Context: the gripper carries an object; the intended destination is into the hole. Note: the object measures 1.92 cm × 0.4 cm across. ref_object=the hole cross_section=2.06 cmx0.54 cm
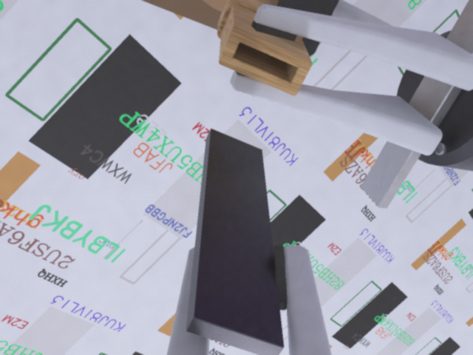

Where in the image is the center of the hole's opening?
[265, 63]
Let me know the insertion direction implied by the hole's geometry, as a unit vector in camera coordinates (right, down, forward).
[-0.01, -0.49, 0.87]
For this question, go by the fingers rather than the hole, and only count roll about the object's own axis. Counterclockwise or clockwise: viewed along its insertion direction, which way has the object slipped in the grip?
It has slipped clockwise in the grip.
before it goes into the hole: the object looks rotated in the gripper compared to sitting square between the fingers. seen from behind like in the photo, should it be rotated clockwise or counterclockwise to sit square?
counterclockwise
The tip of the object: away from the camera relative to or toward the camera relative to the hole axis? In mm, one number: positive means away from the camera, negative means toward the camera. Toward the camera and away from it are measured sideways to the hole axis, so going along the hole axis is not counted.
26.4
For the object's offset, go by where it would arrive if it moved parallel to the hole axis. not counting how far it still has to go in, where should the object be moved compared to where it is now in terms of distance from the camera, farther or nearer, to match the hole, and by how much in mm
nearer, 26.4 mm
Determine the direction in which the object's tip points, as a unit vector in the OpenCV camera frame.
[-0.01, -0.49, 0.87]
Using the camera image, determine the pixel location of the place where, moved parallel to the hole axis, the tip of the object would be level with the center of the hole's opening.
[234, 141]
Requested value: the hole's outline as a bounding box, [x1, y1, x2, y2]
[232, 42, 298, 82]
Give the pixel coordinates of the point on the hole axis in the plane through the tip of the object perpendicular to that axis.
[266, 64]
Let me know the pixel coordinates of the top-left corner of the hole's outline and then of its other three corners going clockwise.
[239, 42], [298, 68], [290, 82], [232, 57]
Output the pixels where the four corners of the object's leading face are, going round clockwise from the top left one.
[210, 127], [262, 149], [257, 158], [206, 137]
